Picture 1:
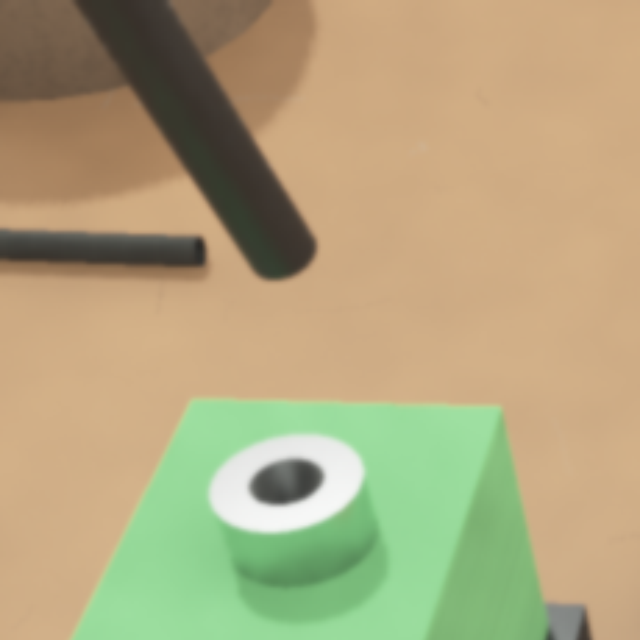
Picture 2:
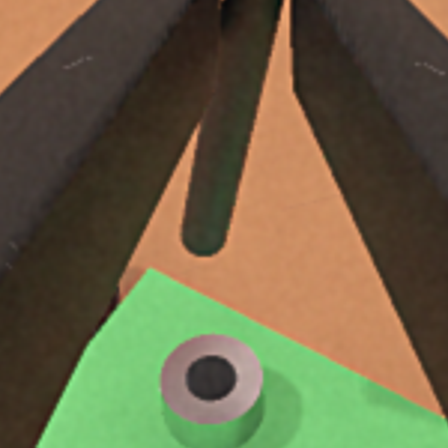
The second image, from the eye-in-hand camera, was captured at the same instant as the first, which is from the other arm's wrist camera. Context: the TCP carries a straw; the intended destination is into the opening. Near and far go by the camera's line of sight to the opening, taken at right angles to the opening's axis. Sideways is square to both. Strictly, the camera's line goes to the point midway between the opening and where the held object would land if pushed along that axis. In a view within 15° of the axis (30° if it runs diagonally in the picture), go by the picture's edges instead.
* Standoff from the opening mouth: 27.6 mm
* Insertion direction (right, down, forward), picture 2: [0.05, 0.77, 0.63]

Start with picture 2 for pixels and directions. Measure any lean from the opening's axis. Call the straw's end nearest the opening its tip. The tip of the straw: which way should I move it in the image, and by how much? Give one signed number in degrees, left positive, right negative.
-7°
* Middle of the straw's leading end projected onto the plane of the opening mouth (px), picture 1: (345, 464)

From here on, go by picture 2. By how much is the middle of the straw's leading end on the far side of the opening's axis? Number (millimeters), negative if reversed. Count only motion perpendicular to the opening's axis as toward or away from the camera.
+6.4

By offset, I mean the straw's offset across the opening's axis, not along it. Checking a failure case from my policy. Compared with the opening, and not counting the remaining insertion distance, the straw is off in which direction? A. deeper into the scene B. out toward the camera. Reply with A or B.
A
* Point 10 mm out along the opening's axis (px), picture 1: (263, 409)

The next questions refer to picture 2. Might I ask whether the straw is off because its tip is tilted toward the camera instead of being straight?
No

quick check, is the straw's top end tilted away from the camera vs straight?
no
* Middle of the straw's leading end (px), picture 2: (203, 234)
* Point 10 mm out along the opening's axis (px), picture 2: (207, 340)

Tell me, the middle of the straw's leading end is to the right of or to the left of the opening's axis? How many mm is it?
0.9 mm right
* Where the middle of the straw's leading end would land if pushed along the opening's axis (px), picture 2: (213, 342)
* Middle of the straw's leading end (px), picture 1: (283, 254)
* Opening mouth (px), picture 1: (286, 481)
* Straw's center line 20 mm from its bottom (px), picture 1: (191, 109)
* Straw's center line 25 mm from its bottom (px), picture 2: (219, 159)
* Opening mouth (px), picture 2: (211, 378)
